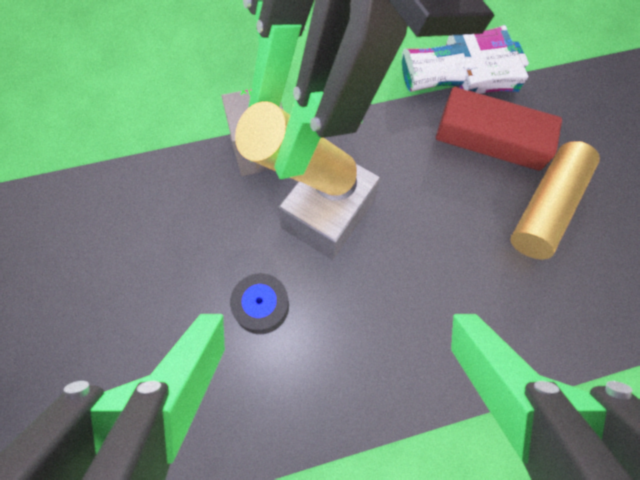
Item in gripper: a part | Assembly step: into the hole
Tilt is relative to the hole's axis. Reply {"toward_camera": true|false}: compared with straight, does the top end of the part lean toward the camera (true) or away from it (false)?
{"toward_camera": true}
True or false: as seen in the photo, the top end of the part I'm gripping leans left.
True
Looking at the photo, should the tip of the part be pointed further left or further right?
It should be pointed further left.
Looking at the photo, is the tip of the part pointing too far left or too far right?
It's pointing too far right.
